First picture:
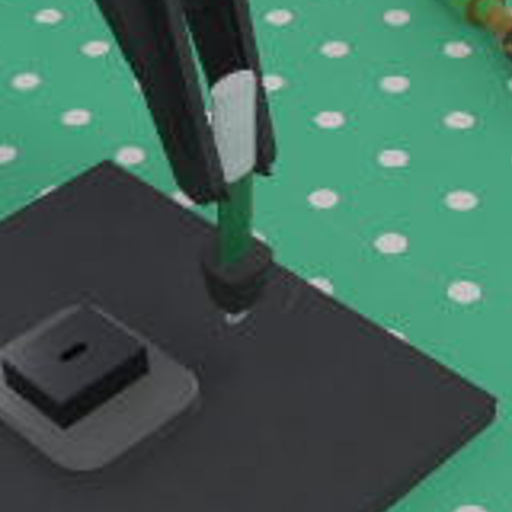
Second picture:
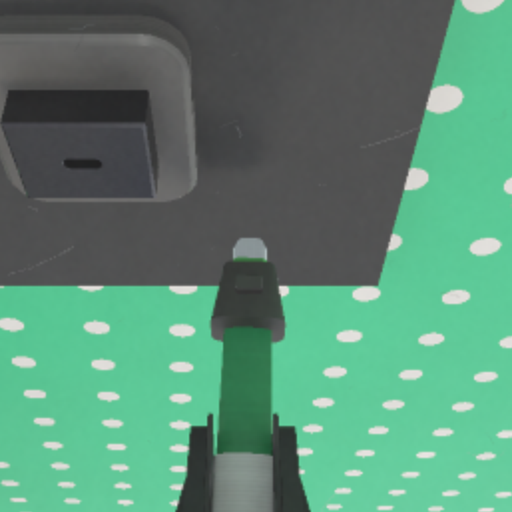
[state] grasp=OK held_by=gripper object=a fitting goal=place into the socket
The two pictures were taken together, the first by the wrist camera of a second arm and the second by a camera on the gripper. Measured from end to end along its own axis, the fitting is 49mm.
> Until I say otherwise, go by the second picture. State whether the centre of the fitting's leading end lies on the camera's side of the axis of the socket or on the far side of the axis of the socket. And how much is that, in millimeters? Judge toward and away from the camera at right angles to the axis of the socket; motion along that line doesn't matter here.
13 mm to the far side
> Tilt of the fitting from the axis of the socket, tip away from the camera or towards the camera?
towards
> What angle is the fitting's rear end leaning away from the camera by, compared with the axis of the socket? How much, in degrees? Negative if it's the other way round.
+5
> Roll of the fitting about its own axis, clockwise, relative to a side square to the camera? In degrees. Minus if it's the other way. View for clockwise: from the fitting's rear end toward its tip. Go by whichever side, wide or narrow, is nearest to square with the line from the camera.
0
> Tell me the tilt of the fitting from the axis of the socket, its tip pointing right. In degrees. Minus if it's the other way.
+1
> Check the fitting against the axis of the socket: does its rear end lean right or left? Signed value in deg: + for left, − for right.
+1
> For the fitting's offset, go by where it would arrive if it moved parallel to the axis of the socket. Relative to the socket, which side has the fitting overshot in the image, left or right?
Right
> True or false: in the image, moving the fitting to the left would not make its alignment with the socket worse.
True
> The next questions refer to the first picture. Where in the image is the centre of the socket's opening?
[73, 351]
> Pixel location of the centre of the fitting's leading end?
[237, 317]
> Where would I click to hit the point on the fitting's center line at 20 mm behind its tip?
[235, 232]
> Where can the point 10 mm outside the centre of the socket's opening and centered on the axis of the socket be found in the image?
[64, 307]
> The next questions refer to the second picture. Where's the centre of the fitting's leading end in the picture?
[250, 240]
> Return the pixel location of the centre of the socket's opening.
[82, 164]
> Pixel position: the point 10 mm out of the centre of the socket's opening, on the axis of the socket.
[73, 223]
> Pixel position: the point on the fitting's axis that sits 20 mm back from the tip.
[246, 364]
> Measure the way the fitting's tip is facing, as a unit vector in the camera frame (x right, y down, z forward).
[0.03, -0.86, 0.51]
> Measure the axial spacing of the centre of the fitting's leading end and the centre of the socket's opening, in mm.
2
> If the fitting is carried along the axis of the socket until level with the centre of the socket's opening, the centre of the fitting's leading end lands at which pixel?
[250, 230]
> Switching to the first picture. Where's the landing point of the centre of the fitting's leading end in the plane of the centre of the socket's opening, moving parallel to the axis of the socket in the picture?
[237, 325]
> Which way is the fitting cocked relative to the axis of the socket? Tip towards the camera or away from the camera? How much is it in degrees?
5 degrees away
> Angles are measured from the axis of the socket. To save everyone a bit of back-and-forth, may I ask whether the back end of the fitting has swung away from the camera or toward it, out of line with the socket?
Toward
